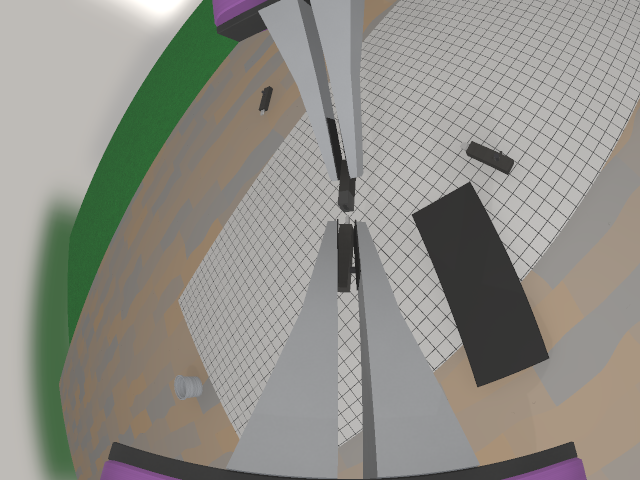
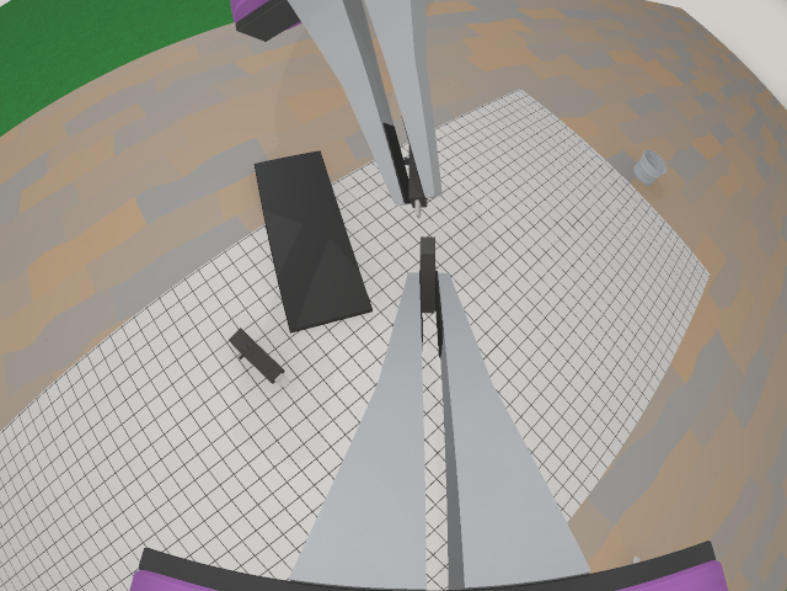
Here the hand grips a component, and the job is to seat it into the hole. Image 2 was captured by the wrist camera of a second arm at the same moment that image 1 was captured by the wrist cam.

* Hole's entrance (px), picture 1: [345, 207]
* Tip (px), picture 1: [348, 216]
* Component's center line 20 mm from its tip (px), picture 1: [345, 254]
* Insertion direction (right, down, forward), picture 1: [0.11, -0.91, 0.39]
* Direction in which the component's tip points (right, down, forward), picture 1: [0.11, -0.91, 0.39]
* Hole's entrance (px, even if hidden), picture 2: [427, 241]
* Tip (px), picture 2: [418, 216]
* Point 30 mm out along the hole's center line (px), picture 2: [426, 178]
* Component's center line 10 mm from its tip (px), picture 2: [418, 195]
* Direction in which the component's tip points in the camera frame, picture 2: [-0.02, 0.97, -0.25]
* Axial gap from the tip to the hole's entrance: 8.4 mm
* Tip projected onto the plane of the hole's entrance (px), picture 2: [418, 236]
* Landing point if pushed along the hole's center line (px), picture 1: [349, 201]
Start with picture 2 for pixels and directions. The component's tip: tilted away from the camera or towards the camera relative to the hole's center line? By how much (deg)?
0 degrees
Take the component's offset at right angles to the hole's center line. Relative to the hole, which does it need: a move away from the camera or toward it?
away
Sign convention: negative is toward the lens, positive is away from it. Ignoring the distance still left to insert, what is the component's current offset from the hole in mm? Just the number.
-5.4
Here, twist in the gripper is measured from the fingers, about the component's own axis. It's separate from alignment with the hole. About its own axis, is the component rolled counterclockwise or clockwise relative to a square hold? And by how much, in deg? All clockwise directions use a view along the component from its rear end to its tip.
Can't tell exactly from this view: somewhere between 18 degrees clockwise and 23 degrees counterclockwise. I'd look again from closer, or from another side.
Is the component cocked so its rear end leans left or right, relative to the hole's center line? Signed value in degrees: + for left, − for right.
0
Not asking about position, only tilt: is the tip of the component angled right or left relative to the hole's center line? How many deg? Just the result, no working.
0 degrees
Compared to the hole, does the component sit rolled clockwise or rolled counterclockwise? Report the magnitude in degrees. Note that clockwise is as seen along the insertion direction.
Can't tell exactly from this view: probably between 47 degrees clockwise and 6 degrees clockwise. I'd look again from closer, or from another side.
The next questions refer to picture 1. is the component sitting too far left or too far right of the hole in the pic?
too far right
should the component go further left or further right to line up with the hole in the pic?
further left
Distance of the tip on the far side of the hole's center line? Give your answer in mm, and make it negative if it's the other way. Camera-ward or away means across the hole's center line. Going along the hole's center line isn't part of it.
-6.4
